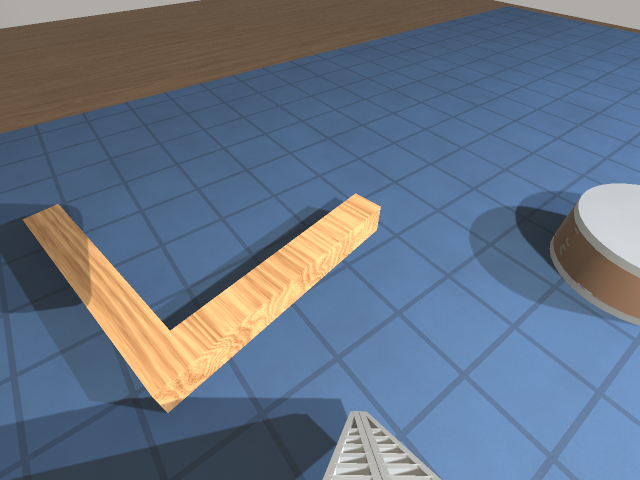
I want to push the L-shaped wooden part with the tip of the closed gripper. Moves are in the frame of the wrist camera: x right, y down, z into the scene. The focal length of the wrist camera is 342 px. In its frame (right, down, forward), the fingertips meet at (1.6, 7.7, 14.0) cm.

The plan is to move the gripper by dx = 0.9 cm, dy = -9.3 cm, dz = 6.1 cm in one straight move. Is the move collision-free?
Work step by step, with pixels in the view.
Path of the gripper's tip: (358, 427) to (362, 211)
Height above the table: 1.2 cm to 3.3 cm
Nothing is in the way.
Answer: Yes
